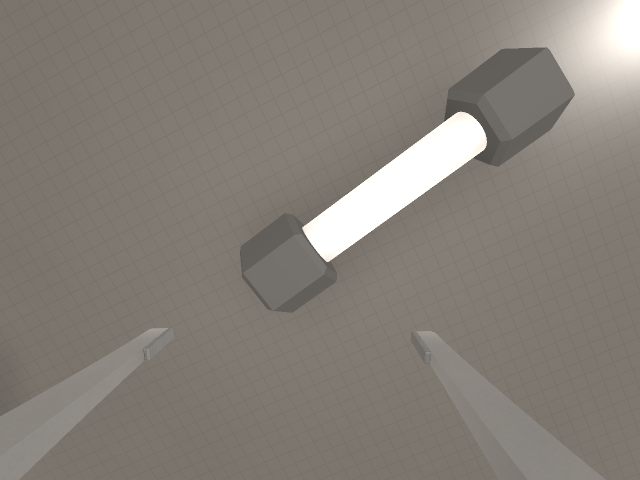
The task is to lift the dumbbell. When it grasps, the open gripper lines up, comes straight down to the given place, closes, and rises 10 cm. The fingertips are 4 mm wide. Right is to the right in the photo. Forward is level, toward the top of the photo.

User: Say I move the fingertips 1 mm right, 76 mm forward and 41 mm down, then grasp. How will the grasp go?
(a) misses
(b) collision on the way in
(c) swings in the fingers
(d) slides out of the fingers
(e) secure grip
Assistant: b

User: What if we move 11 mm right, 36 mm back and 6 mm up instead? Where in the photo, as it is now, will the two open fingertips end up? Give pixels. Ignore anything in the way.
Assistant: (198, 421) and (437, 425)

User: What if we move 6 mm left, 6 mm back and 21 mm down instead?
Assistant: (187, 323) and (385, 325)

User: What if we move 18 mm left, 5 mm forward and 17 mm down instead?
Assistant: (153, 305) and (360, 307)

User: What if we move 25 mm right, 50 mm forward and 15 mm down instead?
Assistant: (239, 209) and (463, 210)

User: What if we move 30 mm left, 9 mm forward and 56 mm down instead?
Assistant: (172, 275) and (332, 276)

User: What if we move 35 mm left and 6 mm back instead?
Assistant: (92, 345) and (324, 348)

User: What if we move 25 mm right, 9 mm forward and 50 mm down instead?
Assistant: (261, 277) and (428, 278)

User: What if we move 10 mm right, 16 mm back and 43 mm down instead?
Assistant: (234, 323) and (404, 324)
